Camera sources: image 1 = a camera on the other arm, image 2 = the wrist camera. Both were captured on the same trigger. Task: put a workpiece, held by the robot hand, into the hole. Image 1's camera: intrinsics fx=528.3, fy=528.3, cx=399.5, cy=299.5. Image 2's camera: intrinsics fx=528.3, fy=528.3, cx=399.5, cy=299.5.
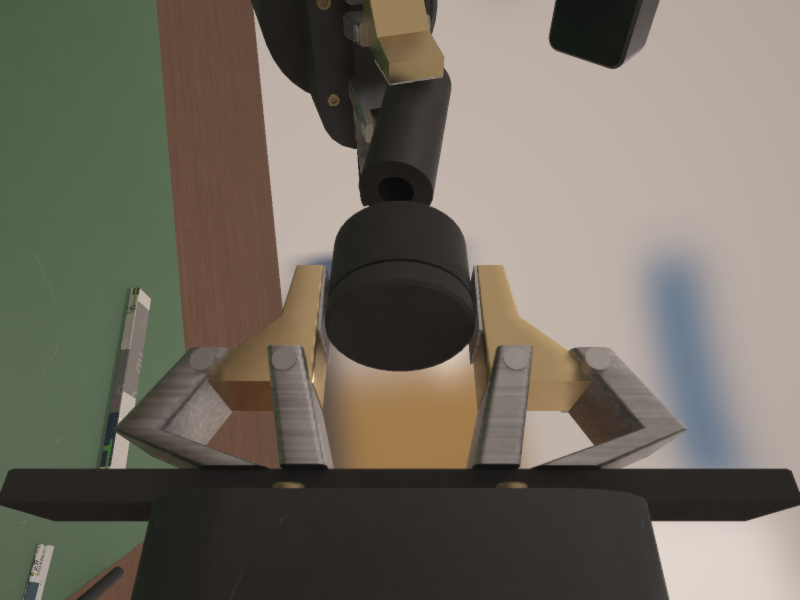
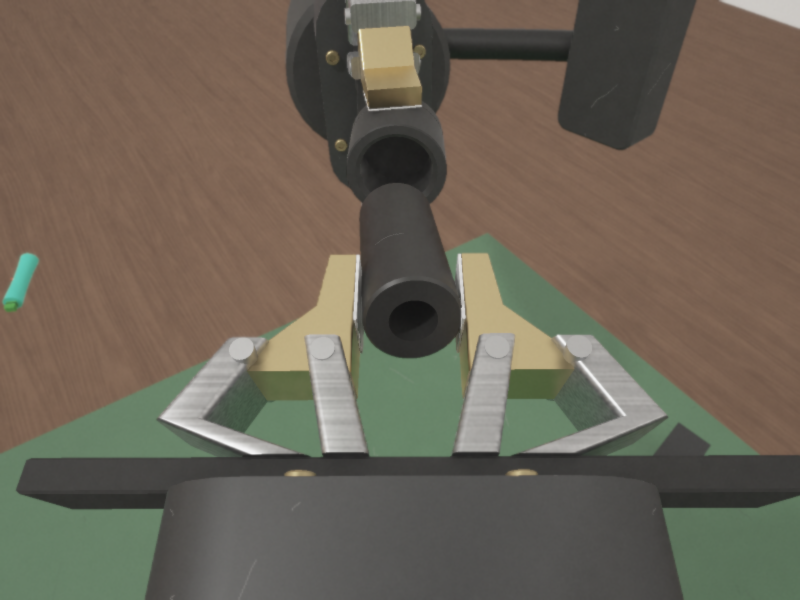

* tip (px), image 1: (395, 191)
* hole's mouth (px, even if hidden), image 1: (399, 251)
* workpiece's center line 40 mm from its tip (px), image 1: (416, 102)
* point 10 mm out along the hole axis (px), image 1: (399, 223)
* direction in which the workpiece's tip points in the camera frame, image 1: [-0.15, 0.80, -0.58]
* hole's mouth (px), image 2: (396, 173)
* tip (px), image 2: (395, 217)
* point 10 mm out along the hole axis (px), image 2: (396, 189)
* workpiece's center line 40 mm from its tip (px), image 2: (409, 295)
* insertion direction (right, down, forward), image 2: [0.01, -0.67, 0.74]
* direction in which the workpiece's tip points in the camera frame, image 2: [-0.08, -0.54, 0.84]
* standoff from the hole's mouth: 23.1 mm
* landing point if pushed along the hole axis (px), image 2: (396, 176)
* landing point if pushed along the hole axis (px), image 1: (395, 251)
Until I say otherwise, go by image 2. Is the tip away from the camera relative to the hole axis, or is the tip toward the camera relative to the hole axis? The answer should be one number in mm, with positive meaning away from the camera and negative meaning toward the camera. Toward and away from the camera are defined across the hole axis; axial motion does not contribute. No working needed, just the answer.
+1.1
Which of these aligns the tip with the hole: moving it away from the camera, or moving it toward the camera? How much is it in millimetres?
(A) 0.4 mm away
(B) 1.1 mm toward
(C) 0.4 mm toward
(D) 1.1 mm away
B
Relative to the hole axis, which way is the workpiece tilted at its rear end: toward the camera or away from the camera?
toward
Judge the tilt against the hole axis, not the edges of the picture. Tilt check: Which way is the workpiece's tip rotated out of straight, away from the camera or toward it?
The tip is rotated 9° away from the camera.
